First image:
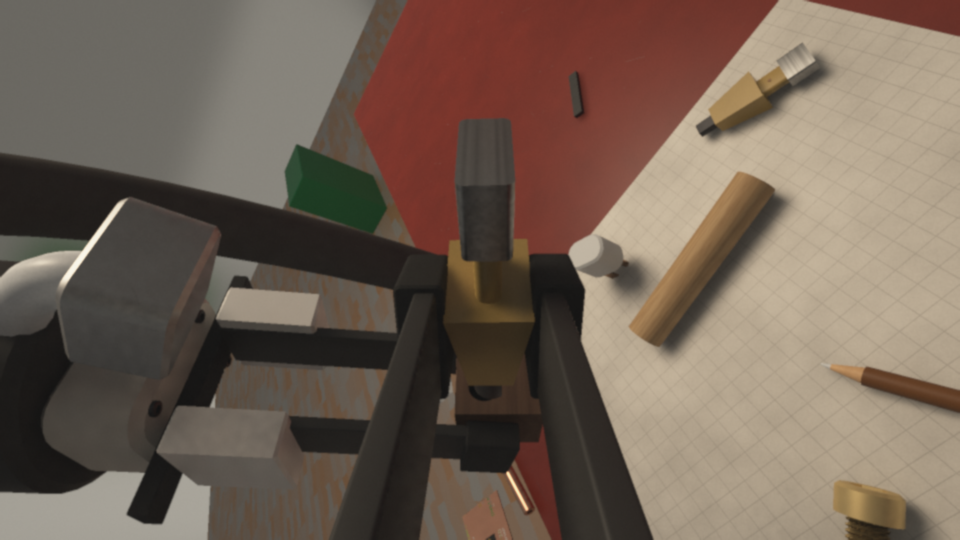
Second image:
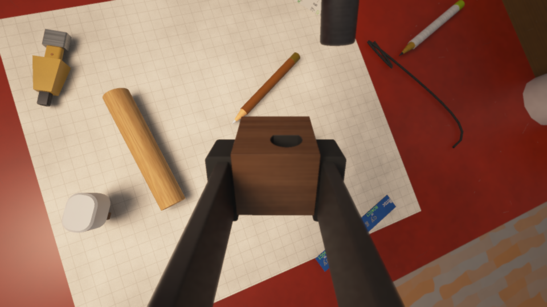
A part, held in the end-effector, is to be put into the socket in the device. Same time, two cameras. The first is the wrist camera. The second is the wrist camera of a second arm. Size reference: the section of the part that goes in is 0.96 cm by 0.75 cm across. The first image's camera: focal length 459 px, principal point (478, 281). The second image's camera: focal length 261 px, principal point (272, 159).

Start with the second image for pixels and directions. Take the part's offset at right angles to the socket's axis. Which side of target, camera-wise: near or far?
Far.

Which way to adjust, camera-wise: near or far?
Near.

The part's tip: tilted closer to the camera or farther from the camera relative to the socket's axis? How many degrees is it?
Farther, 1.2°

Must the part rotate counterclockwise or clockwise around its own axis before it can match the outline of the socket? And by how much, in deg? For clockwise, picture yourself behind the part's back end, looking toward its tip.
0.0°
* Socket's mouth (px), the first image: (484, 386)
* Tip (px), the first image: (491, 383)
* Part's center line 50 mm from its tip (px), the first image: (487, 249)
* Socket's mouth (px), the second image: (286, 139)
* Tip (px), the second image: (337, 42)
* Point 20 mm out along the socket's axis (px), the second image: (287, 78)
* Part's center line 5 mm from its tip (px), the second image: (338, 22)
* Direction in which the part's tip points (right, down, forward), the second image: [0.06, 0.84, 0.54]
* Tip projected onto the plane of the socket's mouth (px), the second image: (326, 136)
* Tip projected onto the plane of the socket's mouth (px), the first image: (491, 425)
